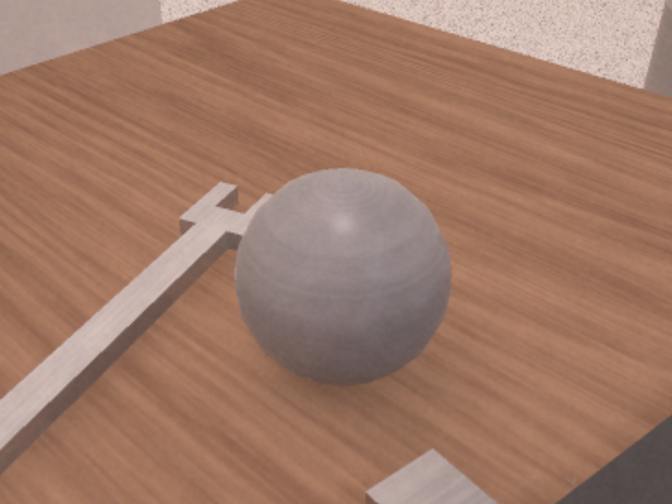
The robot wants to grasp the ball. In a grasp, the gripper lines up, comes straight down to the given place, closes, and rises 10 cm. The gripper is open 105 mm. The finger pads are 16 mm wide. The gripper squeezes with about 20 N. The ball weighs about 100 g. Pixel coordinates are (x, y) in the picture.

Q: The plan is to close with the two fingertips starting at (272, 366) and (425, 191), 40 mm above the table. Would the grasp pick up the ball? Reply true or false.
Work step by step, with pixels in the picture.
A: Way in: clear.
The fingers overlap it by 29 mm from their tips.
Width at the pads: 66 mm
Once gripped, the pads press on it about 10° from head-on.
Weight: about 100 g
Center of mass: (342, 277), 6 mm horizontally from the middle of where it's gripped
The pads can hold that.
Answer: true
